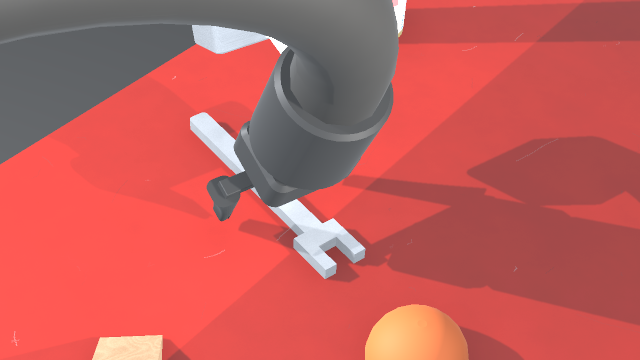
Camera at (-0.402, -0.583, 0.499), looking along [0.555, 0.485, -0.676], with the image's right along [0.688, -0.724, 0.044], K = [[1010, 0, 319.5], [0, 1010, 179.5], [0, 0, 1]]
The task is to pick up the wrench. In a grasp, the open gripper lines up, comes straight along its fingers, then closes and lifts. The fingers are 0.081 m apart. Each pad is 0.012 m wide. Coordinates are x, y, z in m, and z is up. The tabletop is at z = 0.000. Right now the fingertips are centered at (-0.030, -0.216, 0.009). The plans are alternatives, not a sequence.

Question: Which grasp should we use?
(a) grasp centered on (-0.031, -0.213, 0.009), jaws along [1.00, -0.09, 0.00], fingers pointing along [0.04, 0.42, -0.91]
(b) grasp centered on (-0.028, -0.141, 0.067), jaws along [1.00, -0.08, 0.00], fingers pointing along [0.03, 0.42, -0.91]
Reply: (a)

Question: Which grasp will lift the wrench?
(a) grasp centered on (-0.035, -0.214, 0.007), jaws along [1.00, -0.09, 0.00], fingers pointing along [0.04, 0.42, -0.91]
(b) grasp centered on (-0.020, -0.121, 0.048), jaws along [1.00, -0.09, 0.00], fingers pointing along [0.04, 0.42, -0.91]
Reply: (a)

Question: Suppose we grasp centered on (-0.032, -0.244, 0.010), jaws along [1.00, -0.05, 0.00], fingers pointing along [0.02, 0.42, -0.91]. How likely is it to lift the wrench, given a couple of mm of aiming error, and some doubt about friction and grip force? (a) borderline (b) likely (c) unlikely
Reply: a

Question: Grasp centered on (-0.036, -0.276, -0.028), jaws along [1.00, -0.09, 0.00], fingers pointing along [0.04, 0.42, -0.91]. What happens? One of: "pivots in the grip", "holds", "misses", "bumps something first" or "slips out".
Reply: bumps something first
